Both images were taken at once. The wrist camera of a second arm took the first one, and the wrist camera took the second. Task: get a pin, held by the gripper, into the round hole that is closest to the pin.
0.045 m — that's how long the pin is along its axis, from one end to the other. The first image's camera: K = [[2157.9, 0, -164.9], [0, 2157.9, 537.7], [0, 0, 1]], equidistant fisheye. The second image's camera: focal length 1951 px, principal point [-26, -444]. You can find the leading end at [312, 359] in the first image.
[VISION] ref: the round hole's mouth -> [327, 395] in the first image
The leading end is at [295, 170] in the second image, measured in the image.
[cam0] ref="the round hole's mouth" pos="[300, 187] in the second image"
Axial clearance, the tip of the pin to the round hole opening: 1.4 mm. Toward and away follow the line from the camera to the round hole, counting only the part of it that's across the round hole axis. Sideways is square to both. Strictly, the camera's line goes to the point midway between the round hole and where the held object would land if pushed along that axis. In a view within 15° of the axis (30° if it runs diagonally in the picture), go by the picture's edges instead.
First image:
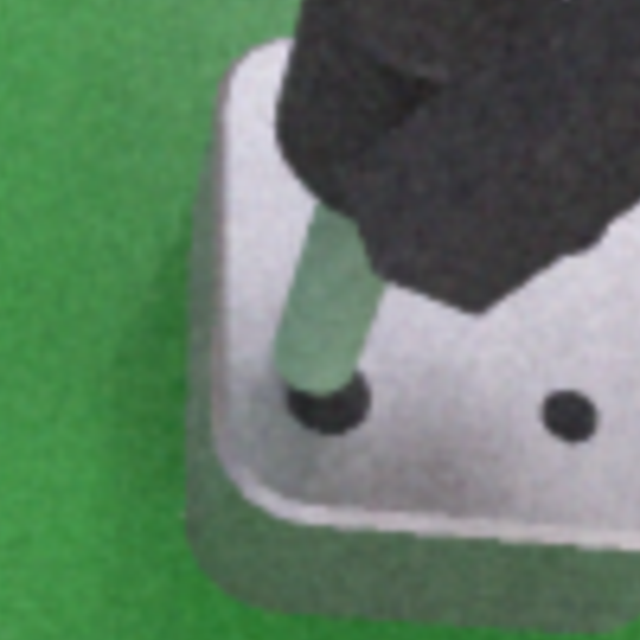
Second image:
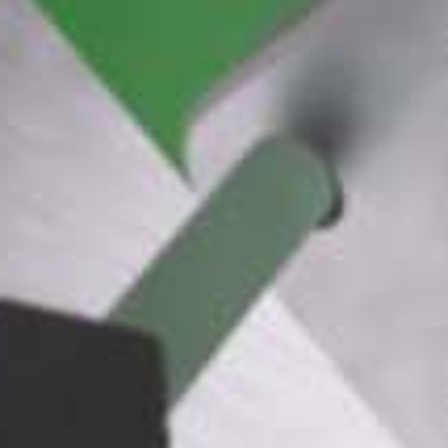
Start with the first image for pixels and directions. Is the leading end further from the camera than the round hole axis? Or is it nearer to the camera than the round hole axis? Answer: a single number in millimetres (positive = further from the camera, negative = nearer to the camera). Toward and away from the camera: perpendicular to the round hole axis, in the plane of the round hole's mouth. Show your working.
The first image: leading end at [312, 359], round hole at [327, 395]
The second image: leading end at [295, 170], round hole at [300, 187]
Let g be the gap along the axis, d the offset away from the first image's camera, and s the offset to the right in the first image
s ≈ -2.0 mm
In the first image it looks 2.1 mm out along the axis: 0.5 g + 0.87 d + 0.01 s = 2.1
In the second image it looks -0.6 mm out along the axis: 0.72 g - 0.6 d + 0.33 s = -0.6
Solving: g = 1.4 mm, d = 1.6 mm
=> 1.6

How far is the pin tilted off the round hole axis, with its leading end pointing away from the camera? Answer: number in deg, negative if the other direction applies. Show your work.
If it were straight, the pin would be seen about 30° from end-on
It's seen about 32° from end-on
Its tail end leans 32 - 30 = 2° further from the camera, so its leading end points nearer to the camera
=> -2
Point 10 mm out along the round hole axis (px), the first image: [352, 330]
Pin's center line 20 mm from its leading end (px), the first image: [363, 211]
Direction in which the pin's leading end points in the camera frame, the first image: [0.02, 0.43, 0.90]
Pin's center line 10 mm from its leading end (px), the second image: [225, 256]
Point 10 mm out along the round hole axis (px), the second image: [229, 273]
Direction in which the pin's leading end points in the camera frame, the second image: [0.58, -0.31, 0.76]
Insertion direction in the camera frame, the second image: [0.59, -0.32, 0.74]
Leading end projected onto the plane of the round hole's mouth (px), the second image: [305, 159]
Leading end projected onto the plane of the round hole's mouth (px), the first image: [309, 368]
